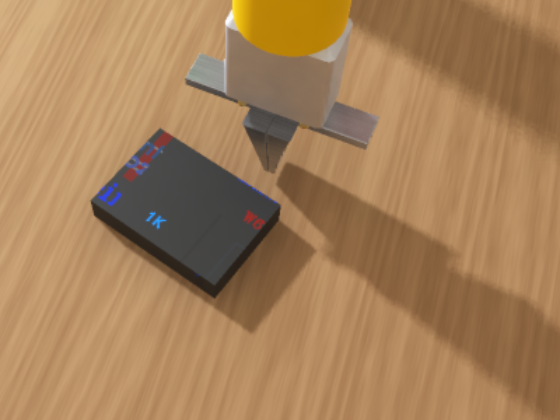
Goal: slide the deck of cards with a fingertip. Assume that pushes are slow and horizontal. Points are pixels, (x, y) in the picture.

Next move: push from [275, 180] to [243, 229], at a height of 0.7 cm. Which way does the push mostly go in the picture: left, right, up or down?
down

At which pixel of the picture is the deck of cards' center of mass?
[186, 210]

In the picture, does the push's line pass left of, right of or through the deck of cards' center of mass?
Right of it

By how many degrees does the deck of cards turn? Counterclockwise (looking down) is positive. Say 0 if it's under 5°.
-28
